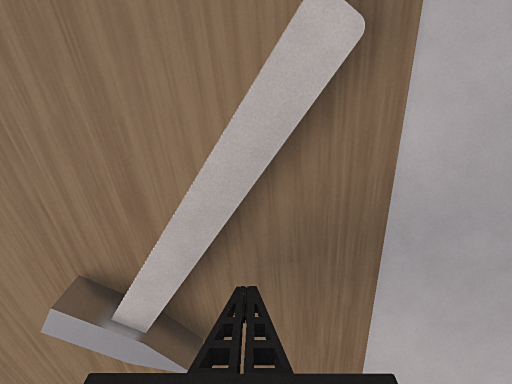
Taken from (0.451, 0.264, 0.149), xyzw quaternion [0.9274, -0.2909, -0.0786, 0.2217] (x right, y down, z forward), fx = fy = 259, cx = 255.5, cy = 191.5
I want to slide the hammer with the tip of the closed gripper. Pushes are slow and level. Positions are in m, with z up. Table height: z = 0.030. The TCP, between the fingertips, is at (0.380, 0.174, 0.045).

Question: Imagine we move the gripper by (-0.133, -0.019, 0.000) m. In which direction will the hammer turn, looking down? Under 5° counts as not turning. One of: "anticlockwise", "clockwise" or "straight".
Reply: clockwise
